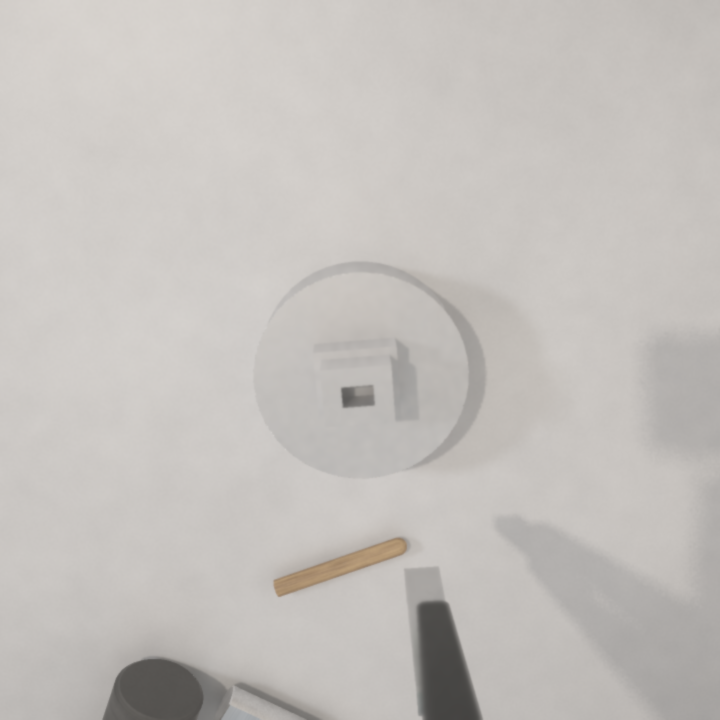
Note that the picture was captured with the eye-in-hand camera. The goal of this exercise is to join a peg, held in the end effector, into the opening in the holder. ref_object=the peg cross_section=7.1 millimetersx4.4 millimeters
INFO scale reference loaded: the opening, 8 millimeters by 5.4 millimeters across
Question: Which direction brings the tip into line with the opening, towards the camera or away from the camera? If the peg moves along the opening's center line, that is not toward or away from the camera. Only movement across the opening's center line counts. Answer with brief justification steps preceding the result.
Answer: Tip at (421, 577), opening at (358, 396)
Gap along the axis ≈ 40.8 mm
Pushed straight in, it lands at (407, 489)
Its miss has a component of 97.7 px away from the camera
Scale that way ≈ 3.72 px/mm
Offset = 97.7 / 3.72 = 26.3 mm
So: Towards

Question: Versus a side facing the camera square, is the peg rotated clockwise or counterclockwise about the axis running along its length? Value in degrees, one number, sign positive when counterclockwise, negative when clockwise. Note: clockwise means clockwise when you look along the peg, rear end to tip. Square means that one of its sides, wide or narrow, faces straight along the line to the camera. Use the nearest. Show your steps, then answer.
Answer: Across its tip, its midline runs from (404, 578) to (439, 576)
Square to the camera, that would run from (404, 579) to (439, 574)
So it's rolled about 4° clockwise
So: -4

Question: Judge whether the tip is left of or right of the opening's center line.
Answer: Right
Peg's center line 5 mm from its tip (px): (423, 591)
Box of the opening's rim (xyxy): [340, 384, 375, 408]
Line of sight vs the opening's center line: 19°
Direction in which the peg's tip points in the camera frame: [0.00, -0.27, 0.96]
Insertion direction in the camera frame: [-0.01, -0.27, 0.96]
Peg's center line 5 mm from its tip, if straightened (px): (424, 591)
